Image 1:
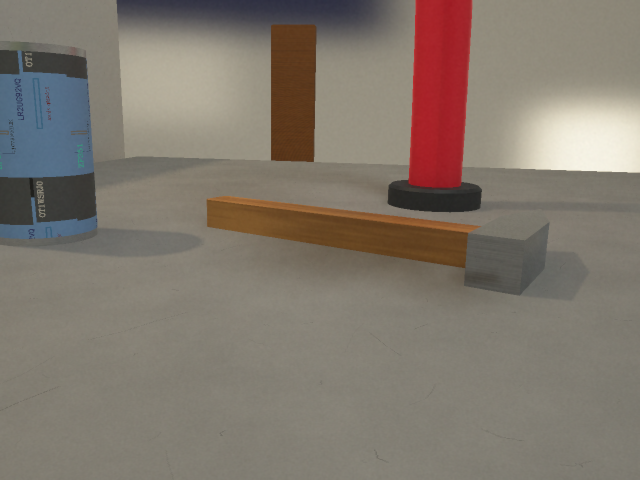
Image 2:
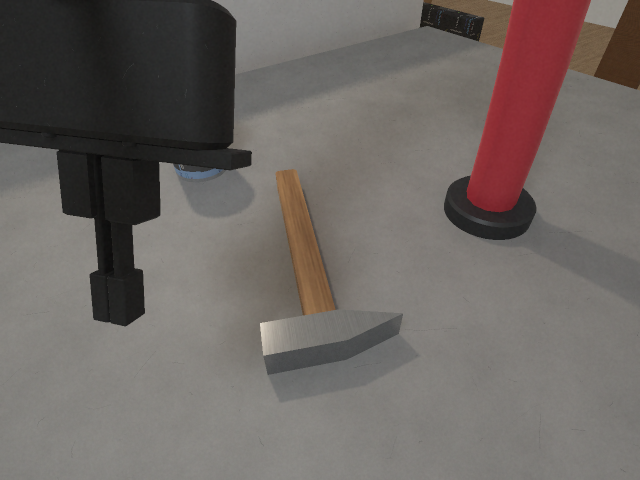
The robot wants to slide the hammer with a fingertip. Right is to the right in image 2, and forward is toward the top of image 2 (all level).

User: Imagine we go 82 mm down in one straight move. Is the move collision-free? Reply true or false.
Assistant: true
